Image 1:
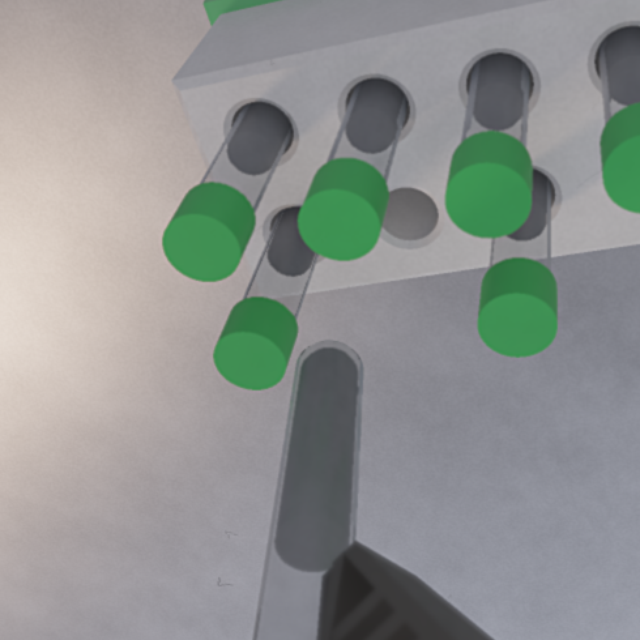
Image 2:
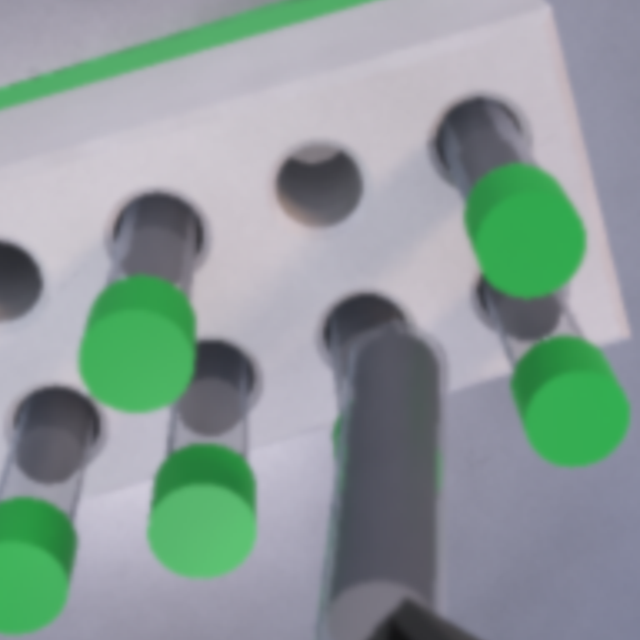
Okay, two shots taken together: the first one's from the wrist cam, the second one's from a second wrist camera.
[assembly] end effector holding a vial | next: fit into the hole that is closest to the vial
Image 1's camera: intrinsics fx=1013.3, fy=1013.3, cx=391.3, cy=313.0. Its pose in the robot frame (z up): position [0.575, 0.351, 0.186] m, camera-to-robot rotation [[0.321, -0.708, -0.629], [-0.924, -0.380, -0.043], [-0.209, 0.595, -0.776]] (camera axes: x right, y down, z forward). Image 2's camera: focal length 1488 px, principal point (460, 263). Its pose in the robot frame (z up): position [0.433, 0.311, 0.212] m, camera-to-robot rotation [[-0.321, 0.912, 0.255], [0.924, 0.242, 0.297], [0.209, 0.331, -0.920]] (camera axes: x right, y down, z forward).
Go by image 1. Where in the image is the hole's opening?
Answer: (407, 217)
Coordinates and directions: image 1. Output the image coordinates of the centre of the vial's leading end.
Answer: (329, 366)
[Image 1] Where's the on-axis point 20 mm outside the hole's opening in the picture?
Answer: (392, 281)
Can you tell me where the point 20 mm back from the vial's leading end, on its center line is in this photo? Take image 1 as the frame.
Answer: (321, 453)
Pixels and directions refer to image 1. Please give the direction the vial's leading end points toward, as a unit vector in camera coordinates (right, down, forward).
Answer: [0.00, -0.48, 0.88]
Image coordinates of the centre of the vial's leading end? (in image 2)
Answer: (398, 360)
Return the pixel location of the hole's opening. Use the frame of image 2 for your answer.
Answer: (319, 189)
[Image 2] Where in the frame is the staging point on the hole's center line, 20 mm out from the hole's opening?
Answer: (327, 246)
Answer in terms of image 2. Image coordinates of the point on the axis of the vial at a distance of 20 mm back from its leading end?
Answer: (389, 489)
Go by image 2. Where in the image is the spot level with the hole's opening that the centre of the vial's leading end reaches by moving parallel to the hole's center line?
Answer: (365, 206)
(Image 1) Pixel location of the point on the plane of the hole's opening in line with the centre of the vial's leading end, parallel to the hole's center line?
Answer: (375, 203)
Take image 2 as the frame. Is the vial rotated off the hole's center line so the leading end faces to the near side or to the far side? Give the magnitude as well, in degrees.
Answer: 7 deg to the near side
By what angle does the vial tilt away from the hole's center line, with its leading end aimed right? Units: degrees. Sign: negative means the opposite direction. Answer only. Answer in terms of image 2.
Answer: +8
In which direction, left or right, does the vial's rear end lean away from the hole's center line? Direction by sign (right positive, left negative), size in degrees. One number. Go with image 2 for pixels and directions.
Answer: -8
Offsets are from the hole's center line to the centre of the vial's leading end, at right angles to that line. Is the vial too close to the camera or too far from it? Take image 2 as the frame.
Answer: Too far
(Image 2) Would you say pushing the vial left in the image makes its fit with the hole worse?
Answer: No
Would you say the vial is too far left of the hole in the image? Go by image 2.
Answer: No
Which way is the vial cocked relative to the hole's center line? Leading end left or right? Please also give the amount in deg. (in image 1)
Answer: 5 deg left
